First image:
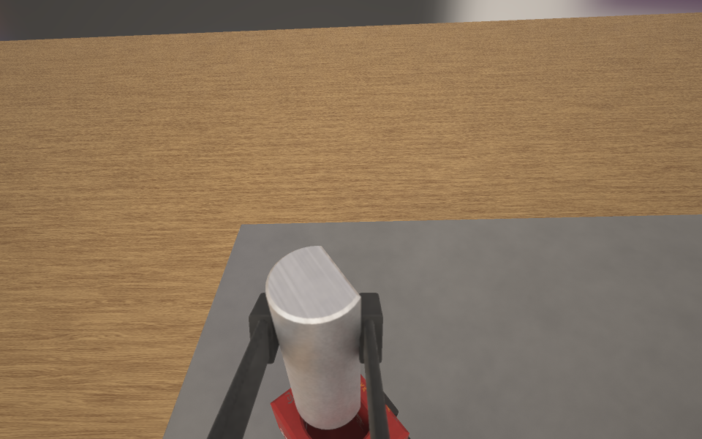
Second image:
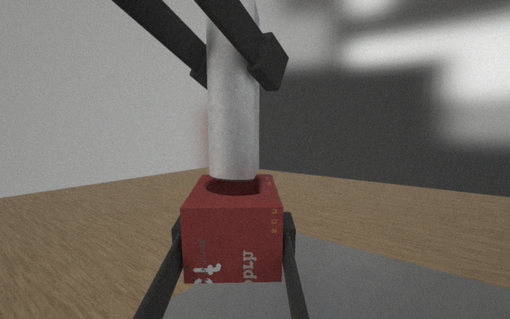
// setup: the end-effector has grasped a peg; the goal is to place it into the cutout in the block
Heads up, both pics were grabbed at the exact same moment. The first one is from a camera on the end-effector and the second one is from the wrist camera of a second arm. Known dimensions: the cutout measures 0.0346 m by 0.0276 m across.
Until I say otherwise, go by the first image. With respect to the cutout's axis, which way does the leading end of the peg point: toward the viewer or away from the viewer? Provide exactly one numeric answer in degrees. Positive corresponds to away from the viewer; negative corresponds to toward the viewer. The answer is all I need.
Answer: -2.6
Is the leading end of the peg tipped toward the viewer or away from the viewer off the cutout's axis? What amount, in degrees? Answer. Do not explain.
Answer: toward, 2.6 degrees
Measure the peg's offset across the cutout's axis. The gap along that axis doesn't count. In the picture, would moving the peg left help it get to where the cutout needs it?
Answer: No
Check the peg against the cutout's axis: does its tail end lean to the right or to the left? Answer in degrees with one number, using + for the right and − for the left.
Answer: -1.4
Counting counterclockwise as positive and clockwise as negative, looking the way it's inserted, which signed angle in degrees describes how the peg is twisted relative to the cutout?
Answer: -7.5°
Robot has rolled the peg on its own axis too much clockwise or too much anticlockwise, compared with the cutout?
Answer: clockwise
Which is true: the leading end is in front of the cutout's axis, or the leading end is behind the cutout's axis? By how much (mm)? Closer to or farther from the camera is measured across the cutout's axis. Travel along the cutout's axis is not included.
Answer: behind, 5.5 mm
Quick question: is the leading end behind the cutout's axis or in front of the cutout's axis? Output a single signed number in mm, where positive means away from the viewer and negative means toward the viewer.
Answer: 5.5
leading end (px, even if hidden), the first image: (329, 393)
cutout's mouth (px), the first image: (338, 407)
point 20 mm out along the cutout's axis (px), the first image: (337, 390)
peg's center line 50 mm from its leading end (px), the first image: (322, 336)
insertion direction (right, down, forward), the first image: [-0.01, 0.72, 0.69]
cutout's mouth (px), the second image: (239, 184)
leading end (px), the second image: (239, 175)
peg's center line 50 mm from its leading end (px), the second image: (239, 79)
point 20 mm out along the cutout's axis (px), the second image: (239, 146)
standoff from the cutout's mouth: 3.1 mm
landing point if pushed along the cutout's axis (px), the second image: (239, 180)
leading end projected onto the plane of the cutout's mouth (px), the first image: (329, 396)
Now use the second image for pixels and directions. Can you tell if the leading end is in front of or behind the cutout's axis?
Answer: behind
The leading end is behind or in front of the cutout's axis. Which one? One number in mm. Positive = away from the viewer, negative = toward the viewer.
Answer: 6.8
